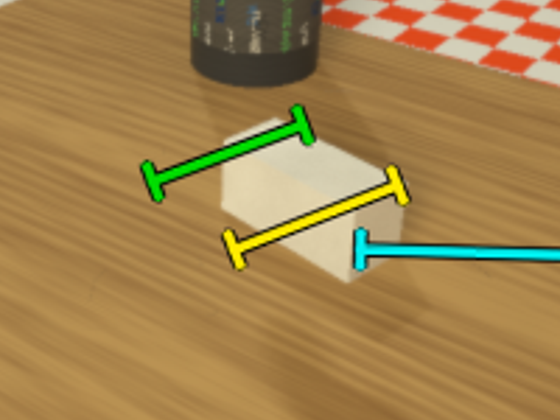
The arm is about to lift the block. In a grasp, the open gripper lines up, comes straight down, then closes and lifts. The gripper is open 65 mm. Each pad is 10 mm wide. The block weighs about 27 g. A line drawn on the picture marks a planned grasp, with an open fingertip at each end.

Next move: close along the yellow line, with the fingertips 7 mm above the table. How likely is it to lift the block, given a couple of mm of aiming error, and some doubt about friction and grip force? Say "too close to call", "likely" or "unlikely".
likely
